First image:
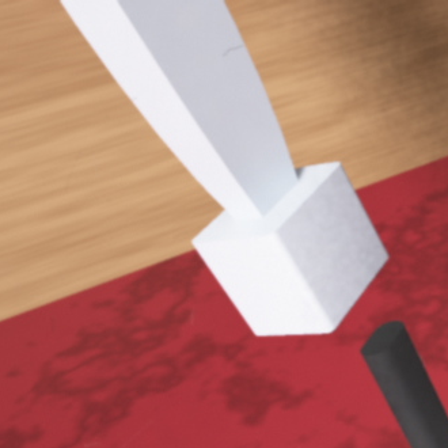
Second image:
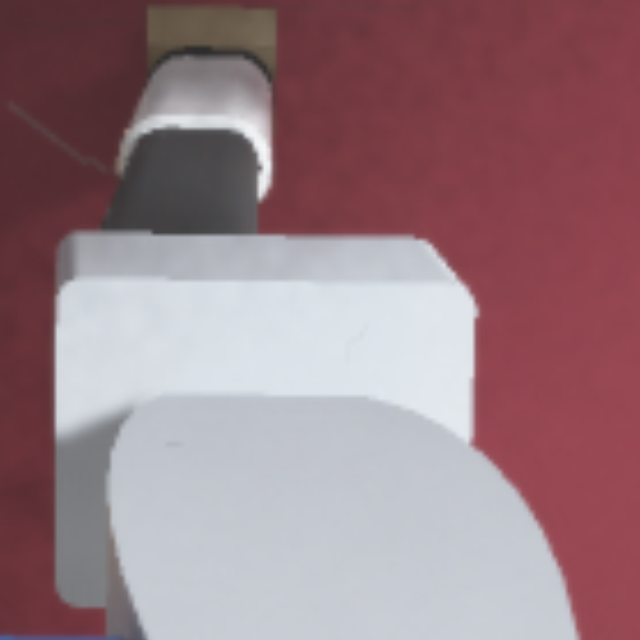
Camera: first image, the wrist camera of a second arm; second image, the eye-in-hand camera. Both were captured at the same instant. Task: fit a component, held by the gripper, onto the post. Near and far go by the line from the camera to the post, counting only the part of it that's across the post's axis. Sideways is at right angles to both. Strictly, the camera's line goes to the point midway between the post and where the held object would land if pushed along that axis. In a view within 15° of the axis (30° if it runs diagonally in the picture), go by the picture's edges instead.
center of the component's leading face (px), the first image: (324, 295)
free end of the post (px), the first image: (382, 337)
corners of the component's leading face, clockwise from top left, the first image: (317, 262), (391, 255), (333, 334), (253, 337)
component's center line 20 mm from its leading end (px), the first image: (248, 169)
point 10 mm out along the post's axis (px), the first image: (354, 282)
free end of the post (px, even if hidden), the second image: (165, 299)
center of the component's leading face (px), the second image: (244, 385)
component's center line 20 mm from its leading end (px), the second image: (271, 468)
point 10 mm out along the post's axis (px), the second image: (159, 330)
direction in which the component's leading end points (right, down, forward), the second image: [-0.08, -0.29, 0.95]
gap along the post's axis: 10.6 mm
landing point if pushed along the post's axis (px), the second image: (246, 349)
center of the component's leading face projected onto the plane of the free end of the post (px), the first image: (356, 354)
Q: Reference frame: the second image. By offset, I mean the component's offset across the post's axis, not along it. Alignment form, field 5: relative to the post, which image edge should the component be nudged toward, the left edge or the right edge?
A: Left edge
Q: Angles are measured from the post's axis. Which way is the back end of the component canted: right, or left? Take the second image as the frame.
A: It's canted right.
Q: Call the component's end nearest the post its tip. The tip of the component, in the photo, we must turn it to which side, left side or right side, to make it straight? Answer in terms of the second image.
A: right
